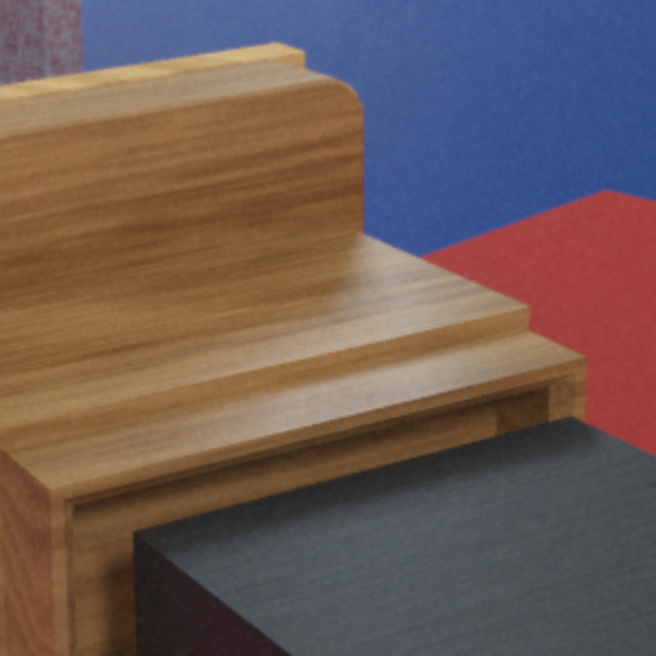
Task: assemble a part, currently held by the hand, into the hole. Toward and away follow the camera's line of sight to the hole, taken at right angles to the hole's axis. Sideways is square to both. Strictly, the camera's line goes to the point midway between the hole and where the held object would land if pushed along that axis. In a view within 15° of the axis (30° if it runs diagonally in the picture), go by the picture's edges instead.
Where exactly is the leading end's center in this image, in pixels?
(362, 555)
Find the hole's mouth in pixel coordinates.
(334, 554)
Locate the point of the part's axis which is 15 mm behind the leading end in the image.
(449, 613)
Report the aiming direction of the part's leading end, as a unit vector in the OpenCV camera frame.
[-0.41, -0.20, 0.89]
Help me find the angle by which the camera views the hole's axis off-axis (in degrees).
43
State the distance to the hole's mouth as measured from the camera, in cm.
22.6 cm
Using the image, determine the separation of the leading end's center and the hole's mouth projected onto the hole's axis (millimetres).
1.8
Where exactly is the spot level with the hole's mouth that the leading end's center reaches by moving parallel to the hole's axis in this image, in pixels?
(352, 549)
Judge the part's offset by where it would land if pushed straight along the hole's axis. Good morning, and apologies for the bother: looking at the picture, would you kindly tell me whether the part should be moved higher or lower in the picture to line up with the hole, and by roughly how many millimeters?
Lower, by 1.6 mm
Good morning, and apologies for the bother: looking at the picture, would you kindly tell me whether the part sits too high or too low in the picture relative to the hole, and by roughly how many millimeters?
Too high, by 1.6 mm
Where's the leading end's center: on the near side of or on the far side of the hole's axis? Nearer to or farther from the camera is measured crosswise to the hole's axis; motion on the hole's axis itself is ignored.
Far side
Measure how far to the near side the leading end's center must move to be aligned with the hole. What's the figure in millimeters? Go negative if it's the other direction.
1.8
